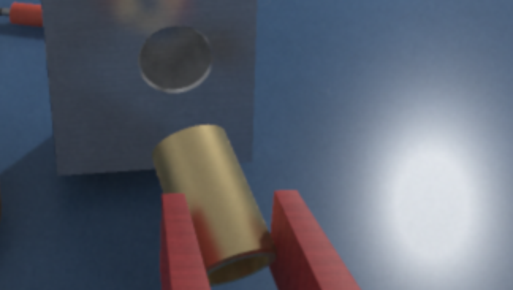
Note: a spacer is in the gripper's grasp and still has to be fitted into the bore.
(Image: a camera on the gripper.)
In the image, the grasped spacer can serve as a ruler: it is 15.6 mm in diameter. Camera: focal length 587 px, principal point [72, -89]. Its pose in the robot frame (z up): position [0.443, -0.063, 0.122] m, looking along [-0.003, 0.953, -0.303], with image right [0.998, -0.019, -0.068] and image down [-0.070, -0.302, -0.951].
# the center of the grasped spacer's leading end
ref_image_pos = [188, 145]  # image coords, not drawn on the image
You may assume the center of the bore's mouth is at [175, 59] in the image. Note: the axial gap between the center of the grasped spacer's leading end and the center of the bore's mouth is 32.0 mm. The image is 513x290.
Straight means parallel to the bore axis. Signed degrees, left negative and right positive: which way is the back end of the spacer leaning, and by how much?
+4°
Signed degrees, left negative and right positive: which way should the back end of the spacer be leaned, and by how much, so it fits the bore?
-4°
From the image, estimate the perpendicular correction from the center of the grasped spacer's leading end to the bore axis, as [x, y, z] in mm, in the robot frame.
[3.4, 0.0, -0.4]
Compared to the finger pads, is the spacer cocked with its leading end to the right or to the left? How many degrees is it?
left, 12 degrees
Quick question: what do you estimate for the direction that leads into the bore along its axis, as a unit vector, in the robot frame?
[0.00, 1.00, 0.00]
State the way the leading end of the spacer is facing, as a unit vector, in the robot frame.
[-0.18, 0.89, 0.42]
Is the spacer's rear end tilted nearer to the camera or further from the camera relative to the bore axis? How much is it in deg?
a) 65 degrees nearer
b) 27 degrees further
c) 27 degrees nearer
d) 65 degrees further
b
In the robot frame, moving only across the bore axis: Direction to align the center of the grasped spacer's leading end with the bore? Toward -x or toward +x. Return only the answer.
+x
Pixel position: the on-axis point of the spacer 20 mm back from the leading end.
[229, 252]
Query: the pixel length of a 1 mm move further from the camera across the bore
3.4
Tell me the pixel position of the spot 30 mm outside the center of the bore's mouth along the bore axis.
[202, 139]
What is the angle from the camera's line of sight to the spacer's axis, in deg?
68 degrees
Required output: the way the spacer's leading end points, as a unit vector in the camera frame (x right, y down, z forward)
[-0.22, -0.66, 0.72]
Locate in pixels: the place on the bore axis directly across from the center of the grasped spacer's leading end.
[205, 146]
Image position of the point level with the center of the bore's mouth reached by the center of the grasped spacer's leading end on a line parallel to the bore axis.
[162, 59]
